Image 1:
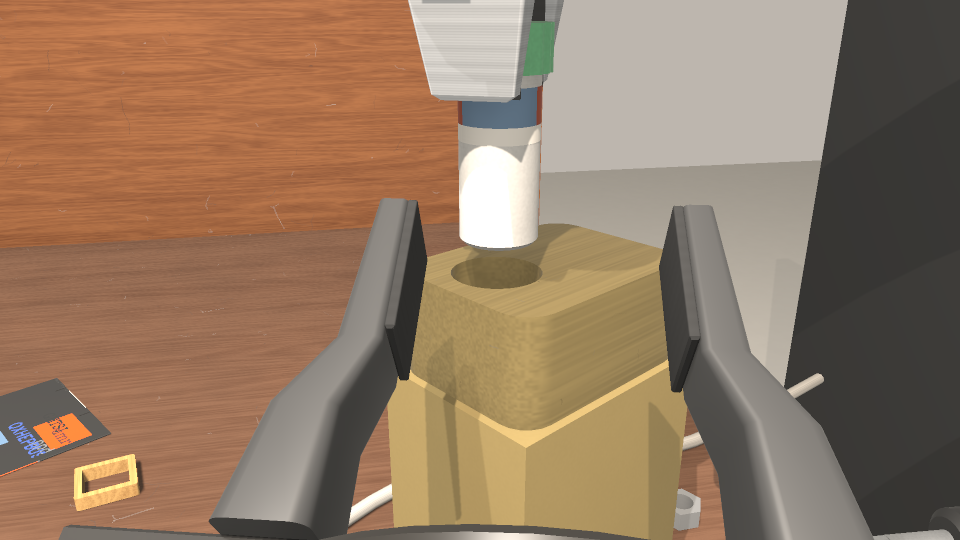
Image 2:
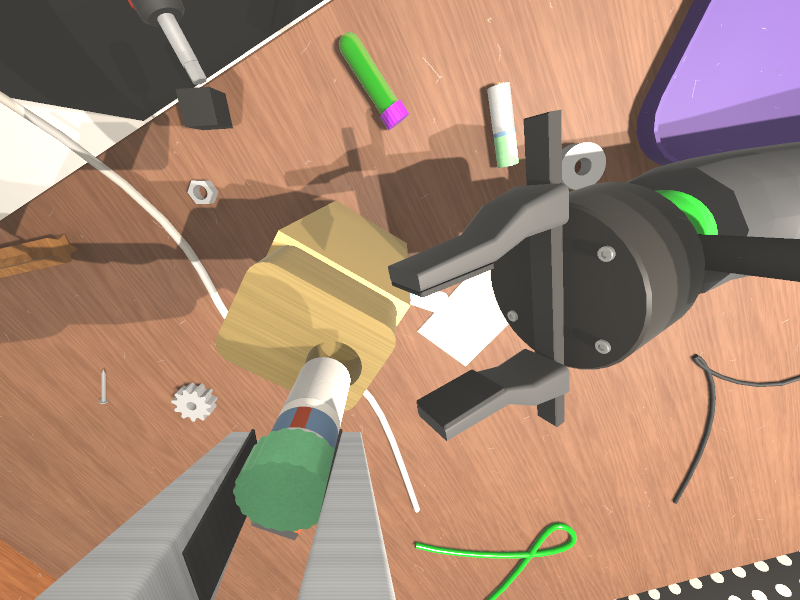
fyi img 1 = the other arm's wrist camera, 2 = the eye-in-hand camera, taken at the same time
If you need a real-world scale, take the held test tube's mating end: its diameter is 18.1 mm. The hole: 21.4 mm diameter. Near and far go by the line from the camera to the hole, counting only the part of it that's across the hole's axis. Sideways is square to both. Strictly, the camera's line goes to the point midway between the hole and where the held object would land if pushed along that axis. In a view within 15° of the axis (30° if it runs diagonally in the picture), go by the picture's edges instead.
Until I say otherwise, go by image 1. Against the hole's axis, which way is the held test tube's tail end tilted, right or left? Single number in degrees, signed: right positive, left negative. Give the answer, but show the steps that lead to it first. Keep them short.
Tip at (498, 239)
20 mm back along its center line: (499, 153)
If it were straight, that would be at (499, 153)
The difference has a component of 0.0 px left
At about 4.51 px/mm, that's 0.0 / 4.51 = 0.0 mm
Its tail end leans asin(0.0 / 20) = 0° that way
=> 0

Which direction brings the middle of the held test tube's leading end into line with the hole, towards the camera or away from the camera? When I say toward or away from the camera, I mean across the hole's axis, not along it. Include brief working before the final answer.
Image 1: tip at (498, 239), hole at (496, 271)
Image 2: tip at (325, 377), hole at (333, 366)
Let g be the gap along the axis, d the offset away from image 1's camera, and s the offset to the right in image 1
s ≈ 0.4 mm
In image 1 it looks 7.5 mm out along the axis: 0.94 g + 0.35 d = 7.5
In image 2 it looks -1.4 mm across the axis (right is positive): -0.82 d - 0.57 s = -1.4
Solving: g = 7.4 mm, d = 1.4 mm
=> towards
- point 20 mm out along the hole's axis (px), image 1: (497, 188)
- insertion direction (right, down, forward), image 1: [0.00, 0.94, 0.35]
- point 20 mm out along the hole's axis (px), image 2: (322, 399)
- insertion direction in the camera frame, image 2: [0.01, -0.37, 0.93]
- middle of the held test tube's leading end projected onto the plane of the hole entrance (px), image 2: (329, 365)
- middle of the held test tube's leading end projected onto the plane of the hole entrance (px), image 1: (498, 269)

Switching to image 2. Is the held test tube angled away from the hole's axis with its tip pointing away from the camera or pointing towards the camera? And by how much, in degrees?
0 degrees
